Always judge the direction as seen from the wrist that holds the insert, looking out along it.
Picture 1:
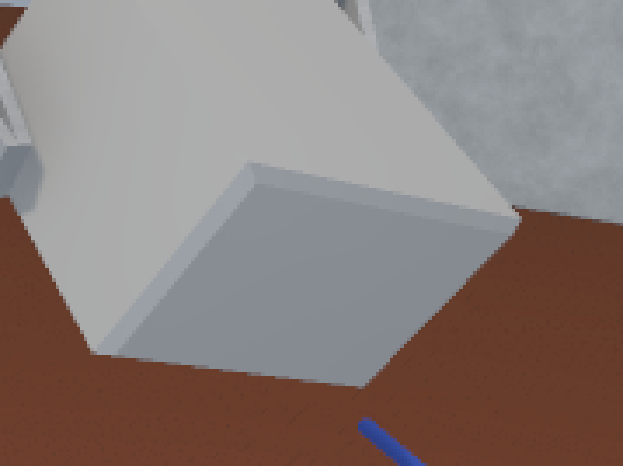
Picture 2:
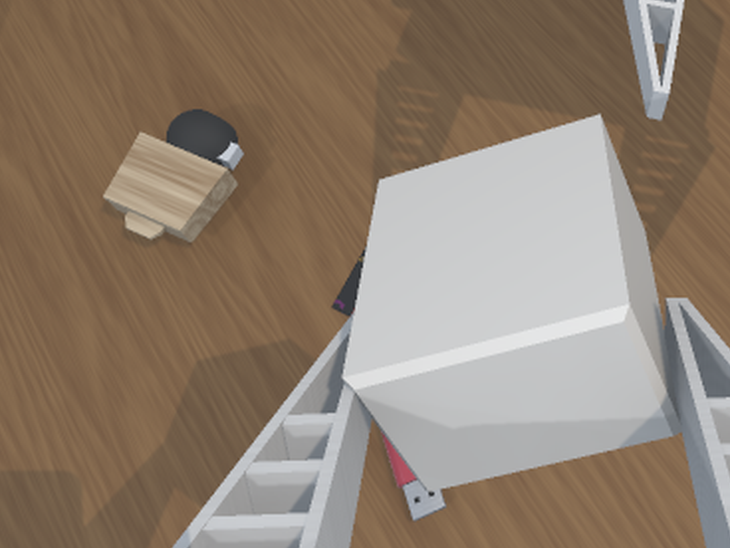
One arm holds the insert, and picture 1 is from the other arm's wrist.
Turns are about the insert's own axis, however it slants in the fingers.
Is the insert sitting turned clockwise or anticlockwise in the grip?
Anticlockwise
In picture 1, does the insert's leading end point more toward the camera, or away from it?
Toward
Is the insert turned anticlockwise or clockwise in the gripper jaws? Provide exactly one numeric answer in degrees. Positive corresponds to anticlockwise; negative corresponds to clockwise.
18
